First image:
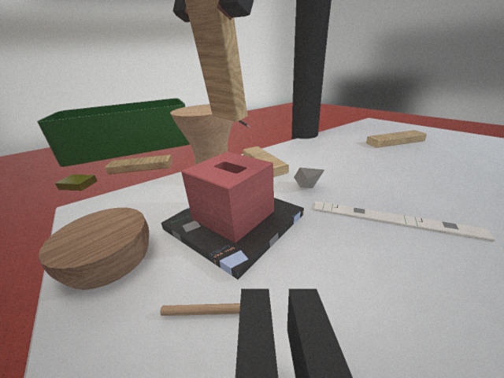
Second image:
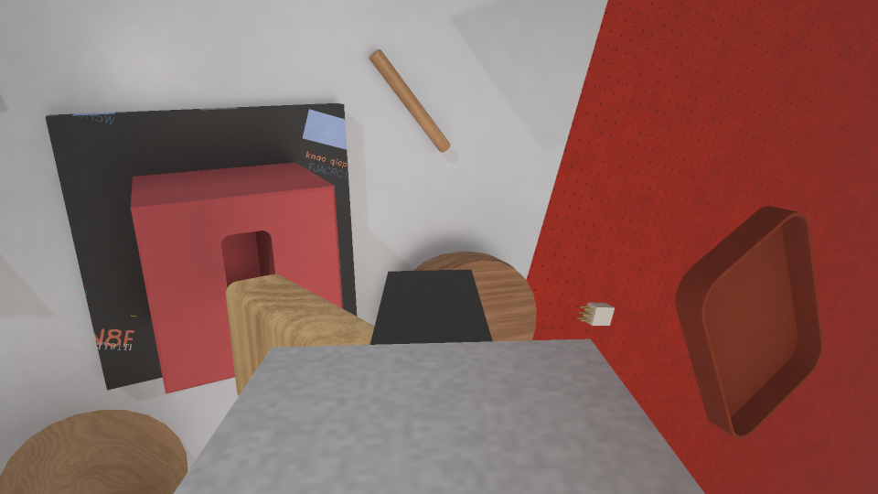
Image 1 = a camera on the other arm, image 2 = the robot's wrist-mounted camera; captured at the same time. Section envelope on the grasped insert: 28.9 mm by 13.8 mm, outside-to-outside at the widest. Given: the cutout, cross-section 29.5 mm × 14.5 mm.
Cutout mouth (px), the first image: (230, 167)
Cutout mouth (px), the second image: (251, 278)
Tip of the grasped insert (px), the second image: (261, 336)
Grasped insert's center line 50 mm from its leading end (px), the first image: (215, 40)
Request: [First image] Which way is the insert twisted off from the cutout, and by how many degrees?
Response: Clockwise, 2°
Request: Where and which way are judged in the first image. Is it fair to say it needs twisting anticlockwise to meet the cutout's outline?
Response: Yes
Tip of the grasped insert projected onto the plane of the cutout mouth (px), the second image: (234, 278)
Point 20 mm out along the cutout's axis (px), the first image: (227, 145)
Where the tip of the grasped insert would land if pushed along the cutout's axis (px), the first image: (234, 165)
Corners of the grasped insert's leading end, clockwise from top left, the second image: (224, 283), (284, 272), (293, 384), (237, 402)
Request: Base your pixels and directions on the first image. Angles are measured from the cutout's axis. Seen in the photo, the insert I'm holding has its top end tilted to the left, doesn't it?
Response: Yes
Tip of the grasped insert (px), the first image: (229, 115)
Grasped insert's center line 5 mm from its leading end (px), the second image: (269, 343)
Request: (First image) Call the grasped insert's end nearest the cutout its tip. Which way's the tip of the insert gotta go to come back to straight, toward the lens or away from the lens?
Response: Toward
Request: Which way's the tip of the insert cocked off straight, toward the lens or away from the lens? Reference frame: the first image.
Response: Away
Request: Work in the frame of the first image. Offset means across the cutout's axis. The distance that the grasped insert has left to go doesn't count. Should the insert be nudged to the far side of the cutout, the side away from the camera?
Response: No
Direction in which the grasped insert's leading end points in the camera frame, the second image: [-0.61, -0.17, 0.77]
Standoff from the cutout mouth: 43.0 mm
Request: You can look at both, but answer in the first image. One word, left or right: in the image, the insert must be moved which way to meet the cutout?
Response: left
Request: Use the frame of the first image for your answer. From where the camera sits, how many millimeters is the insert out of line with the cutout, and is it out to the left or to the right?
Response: 4.3 mm, to the right
